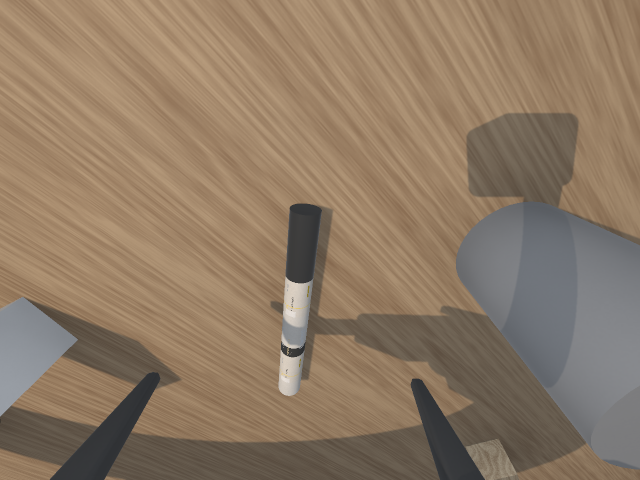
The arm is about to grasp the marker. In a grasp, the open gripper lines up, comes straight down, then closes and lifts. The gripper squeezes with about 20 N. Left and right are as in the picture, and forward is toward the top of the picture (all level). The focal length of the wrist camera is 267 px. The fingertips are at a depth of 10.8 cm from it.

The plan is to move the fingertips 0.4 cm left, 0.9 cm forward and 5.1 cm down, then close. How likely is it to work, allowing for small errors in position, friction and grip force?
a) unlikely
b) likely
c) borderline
c

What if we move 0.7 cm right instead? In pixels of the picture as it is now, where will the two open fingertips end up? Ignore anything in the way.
[176, 375] and [427, 381]

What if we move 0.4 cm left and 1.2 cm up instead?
[130, 407] and [410, 413]
